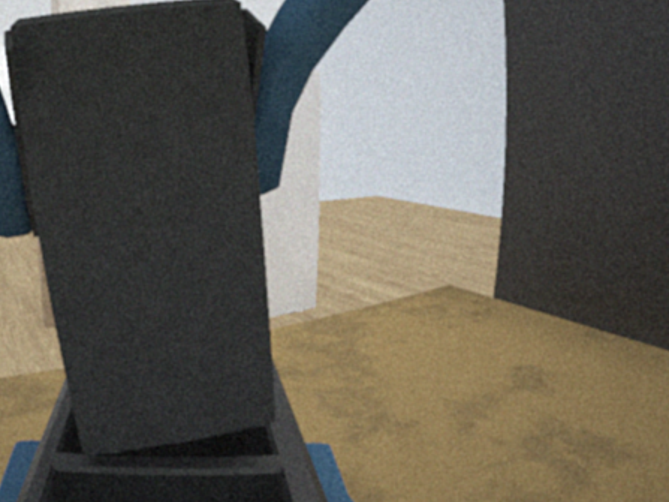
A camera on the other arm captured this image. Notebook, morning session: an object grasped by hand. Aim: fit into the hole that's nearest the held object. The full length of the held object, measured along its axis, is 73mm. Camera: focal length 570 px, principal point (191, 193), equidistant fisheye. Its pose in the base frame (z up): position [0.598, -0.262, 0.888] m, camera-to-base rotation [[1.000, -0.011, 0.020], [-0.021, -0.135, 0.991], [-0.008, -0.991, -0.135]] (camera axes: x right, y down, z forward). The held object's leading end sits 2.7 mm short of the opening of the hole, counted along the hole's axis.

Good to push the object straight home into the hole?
No. Tilt the object's back end 7.2° to the right and 2.9° away from the viewer, pivoting on its leading end. Twist it 8.3° clockwise, as seen from its back end. Shift the object 2.6 mm away from the viewer. Then guide it straight in.
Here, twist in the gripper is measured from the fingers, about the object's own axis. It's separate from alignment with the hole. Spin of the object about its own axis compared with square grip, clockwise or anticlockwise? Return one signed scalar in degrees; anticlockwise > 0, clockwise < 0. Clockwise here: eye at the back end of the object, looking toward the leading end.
-6.7
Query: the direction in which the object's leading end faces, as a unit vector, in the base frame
[0.10, 0.05, -0.99]
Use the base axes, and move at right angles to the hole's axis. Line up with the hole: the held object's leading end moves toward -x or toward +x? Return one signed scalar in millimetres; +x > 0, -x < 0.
-0.1
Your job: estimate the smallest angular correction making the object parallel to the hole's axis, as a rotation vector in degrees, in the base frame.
[-3, 7, 0]
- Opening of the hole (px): (168, 403)
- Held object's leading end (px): (168, 398)
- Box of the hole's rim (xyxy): [60, 363, 274, 452]
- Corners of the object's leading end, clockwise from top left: (89, 373), (227, 351), (267, 424), (92, 456)
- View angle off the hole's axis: 60.9°
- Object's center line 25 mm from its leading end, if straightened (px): (169, 280)
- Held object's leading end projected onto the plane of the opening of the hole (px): (168, 409)
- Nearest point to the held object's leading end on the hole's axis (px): (168, 392)
